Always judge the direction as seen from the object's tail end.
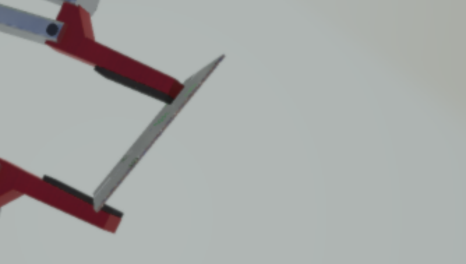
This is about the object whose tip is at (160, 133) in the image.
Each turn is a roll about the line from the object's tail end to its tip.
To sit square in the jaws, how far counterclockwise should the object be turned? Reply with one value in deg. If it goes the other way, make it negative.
-14
